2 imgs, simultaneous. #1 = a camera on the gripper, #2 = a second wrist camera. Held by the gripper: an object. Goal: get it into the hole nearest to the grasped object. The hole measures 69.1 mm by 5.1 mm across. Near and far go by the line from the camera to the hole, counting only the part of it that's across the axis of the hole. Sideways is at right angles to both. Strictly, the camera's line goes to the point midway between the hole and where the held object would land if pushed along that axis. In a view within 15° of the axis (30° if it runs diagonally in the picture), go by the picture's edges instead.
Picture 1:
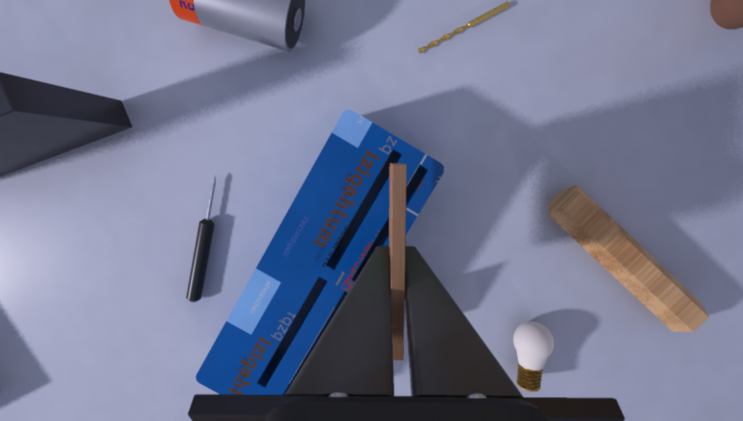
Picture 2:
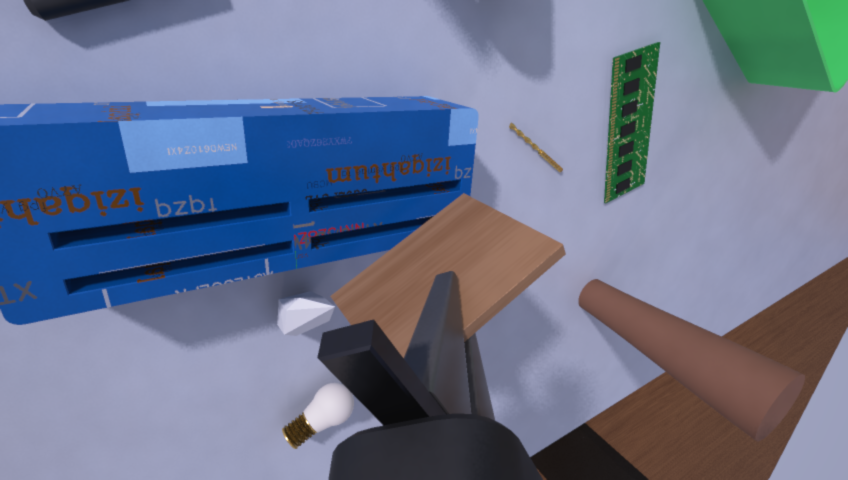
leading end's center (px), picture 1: [393, 234]
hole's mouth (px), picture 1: [389, 225]
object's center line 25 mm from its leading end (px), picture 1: [395, 245]
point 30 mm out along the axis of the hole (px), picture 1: [391, 237]
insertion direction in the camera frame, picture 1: [0.02, -0.13, 0.99]
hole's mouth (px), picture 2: [391, 229]
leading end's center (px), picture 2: [401, 246]
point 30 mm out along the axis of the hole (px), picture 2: [427, 258]
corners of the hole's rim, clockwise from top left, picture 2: [311, 237], [458, 212], [457, 222], [312, 249]
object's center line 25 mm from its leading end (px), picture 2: [433, 273]
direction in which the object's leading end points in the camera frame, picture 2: [-0.50, -0.38, 0.78]
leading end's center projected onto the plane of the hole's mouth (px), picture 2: [388, 235]
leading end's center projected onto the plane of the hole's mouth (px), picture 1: [392, 230]
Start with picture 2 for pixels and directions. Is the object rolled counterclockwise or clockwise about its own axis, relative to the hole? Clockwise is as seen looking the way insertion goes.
counterclockwise
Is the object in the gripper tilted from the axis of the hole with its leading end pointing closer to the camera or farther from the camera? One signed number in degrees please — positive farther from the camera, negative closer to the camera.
1
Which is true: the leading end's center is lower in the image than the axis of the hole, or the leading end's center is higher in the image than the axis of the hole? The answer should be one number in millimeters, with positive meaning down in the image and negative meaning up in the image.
2.7
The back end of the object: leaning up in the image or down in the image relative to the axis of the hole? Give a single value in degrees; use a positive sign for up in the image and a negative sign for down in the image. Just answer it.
0
